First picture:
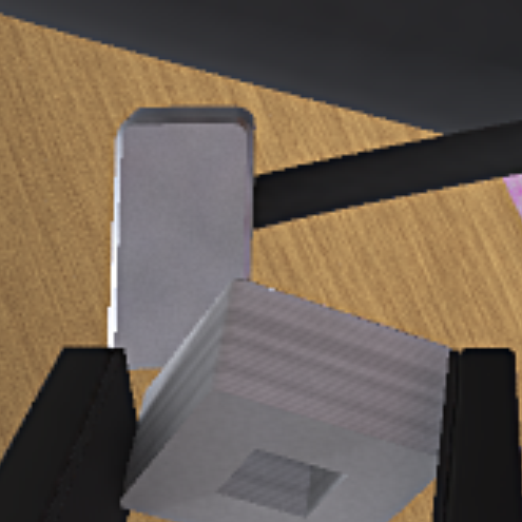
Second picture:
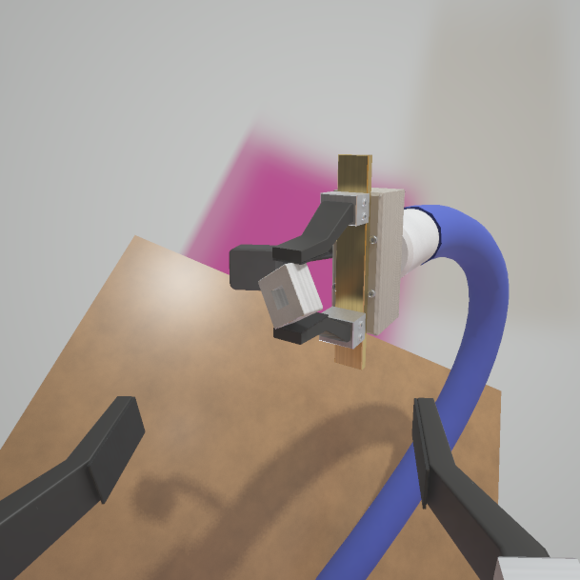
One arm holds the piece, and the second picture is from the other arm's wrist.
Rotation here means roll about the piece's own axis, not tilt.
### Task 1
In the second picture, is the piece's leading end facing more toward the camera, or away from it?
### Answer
Toward
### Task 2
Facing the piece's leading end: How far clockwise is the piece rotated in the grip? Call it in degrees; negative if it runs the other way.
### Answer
-32
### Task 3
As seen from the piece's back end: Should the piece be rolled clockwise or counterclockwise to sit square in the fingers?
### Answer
Counterclockwise
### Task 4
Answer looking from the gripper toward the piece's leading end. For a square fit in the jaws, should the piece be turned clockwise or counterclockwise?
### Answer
Counterclockwise
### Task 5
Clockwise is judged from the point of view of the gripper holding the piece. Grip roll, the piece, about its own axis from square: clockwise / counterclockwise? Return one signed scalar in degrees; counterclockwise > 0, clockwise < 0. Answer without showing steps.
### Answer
-32
